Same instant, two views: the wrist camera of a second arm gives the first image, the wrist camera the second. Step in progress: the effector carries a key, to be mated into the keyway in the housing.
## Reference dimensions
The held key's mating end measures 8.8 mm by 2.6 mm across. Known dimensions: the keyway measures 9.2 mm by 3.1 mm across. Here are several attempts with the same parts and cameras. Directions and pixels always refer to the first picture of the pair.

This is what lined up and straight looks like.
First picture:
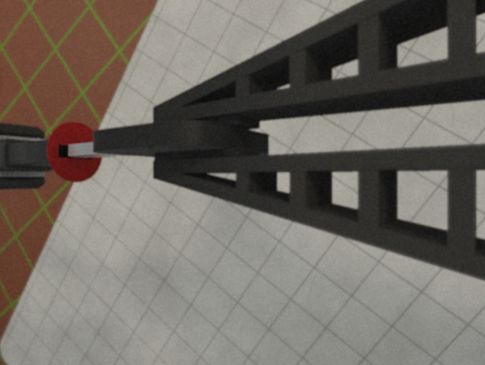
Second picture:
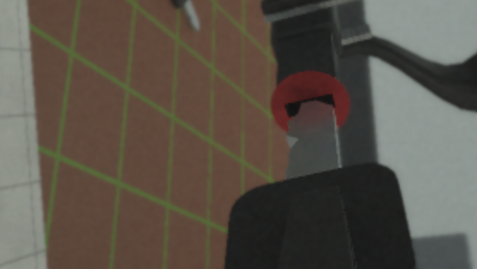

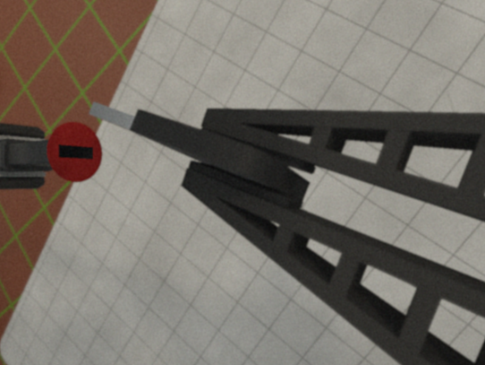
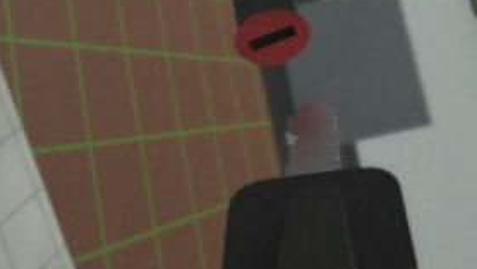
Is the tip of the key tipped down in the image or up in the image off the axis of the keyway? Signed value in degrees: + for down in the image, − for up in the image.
-19
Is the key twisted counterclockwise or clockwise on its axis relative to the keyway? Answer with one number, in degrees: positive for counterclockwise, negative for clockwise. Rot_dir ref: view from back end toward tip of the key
-12
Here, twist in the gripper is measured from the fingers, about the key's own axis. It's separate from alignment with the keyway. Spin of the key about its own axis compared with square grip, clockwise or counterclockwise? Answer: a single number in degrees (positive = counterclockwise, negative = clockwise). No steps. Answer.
-6
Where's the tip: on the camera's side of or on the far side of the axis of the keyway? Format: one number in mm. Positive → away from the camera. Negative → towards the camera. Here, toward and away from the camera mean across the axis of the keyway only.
-0.5
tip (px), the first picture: (98, 111)

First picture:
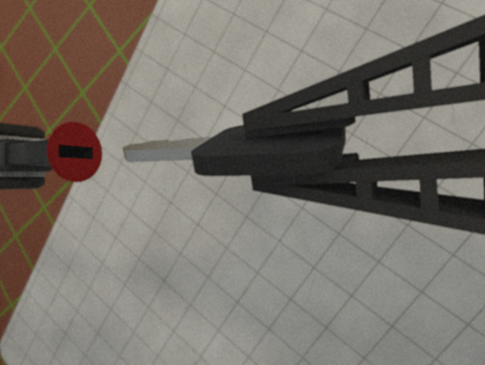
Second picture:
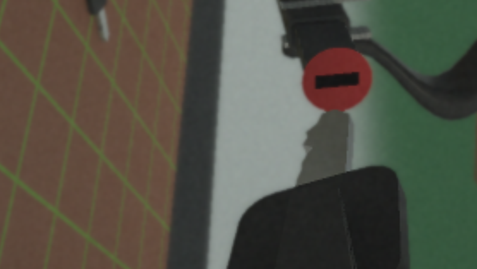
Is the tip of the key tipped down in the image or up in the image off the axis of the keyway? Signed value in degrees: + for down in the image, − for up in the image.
-1
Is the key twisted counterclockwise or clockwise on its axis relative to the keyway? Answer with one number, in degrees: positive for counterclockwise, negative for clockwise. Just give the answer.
20
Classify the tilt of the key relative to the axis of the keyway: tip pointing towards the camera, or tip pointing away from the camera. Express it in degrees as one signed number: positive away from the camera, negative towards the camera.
-13
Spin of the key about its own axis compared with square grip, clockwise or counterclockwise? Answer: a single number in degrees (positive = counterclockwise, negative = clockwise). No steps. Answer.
8
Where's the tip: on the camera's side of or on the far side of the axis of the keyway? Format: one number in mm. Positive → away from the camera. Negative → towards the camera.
3.7
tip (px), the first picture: (126, 151)

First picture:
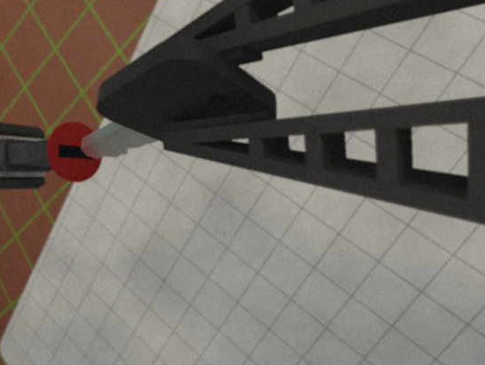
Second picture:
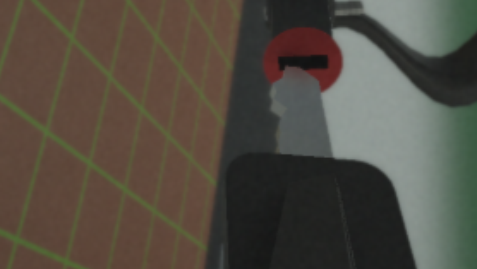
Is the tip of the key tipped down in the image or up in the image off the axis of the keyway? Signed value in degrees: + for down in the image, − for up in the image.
12
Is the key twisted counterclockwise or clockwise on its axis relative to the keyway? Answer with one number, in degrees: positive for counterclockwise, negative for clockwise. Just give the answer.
-15
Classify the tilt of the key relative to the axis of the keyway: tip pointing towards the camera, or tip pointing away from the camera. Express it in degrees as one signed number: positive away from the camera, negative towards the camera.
3
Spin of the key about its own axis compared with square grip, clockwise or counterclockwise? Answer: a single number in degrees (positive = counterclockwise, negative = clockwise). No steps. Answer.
-27
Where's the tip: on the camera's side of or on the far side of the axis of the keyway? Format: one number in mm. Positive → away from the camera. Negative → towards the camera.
2.3
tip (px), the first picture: (92, 152)

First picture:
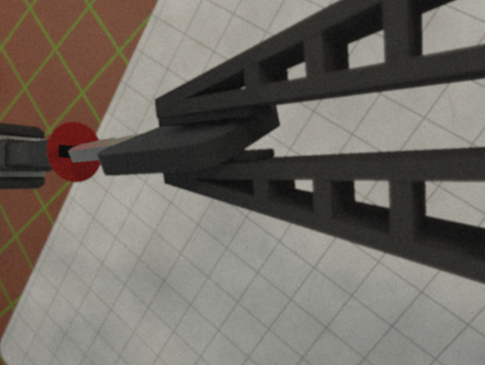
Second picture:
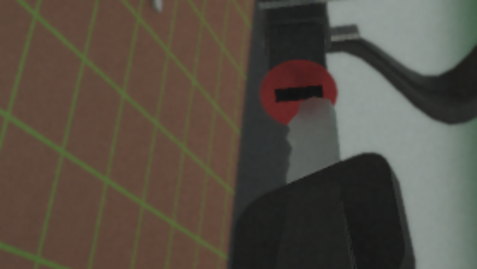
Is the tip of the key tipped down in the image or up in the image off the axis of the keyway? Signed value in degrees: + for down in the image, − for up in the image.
1
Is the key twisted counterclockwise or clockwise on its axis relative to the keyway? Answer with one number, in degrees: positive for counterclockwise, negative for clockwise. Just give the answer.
22
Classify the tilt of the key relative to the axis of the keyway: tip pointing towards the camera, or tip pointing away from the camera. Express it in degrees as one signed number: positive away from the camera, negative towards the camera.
0
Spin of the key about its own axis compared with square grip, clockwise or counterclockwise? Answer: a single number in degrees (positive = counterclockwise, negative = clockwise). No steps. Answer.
13
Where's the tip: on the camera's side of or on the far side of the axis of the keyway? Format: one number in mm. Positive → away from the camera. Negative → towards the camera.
-2.0
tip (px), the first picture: (79, 151)
